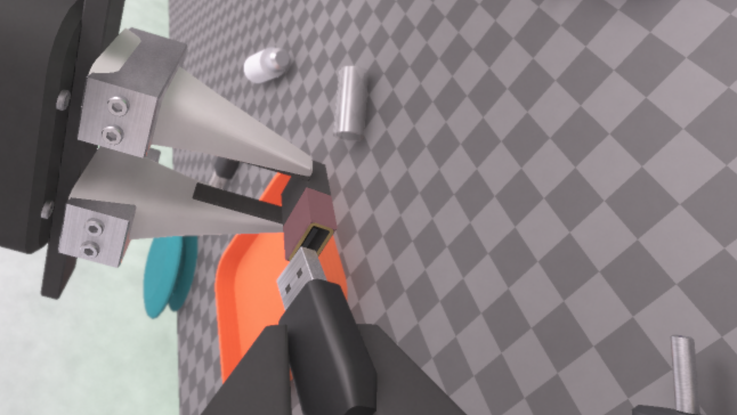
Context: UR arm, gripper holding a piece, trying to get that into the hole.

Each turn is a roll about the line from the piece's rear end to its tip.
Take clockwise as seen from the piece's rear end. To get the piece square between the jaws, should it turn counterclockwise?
yes
